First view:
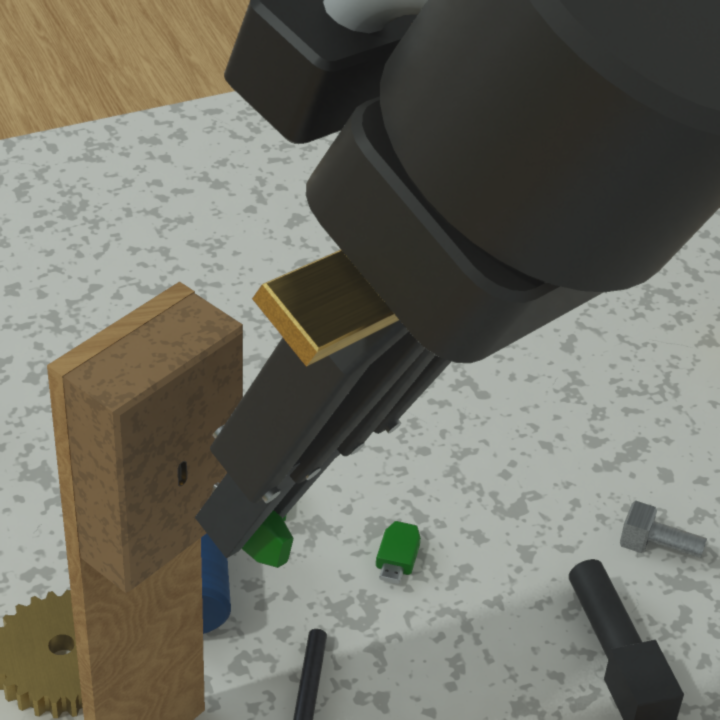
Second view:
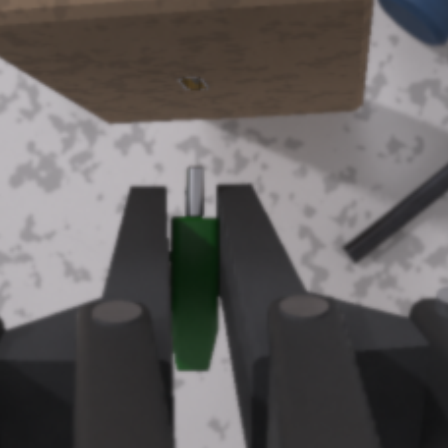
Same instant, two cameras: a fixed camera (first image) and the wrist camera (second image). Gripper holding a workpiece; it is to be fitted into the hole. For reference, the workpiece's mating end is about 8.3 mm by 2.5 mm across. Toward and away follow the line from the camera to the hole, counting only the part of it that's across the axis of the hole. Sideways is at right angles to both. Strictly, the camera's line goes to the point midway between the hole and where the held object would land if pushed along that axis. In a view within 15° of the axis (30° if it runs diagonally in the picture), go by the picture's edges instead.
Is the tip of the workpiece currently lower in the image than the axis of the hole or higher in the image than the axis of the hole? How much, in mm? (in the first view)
higher, 0.6 mm

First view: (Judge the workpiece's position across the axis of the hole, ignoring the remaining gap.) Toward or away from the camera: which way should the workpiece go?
Away from the camera

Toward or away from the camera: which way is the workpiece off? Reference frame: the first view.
Toward the camera

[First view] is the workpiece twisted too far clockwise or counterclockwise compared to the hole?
clockwise
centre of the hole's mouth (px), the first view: (182, 473)
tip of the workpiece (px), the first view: (213, 493)
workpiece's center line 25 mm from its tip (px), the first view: (277, 545)
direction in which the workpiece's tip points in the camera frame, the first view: [-0.71, -0.52, 0.47]
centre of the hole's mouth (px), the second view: (193, 84)
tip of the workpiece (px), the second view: (194, 167)
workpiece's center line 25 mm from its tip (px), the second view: (192, 344)
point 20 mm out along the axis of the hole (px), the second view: (197, 222)
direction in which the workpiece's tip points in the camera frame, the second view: [0.02, -0.98, 0.20]
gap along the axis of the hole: 12.3 mm
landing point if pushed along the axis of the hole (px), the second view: (192, 82)
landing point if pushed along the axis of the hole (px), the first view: (182, 470)

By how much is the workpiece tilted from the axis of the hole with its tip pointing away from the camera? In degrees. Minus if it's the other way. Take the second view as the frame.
-2
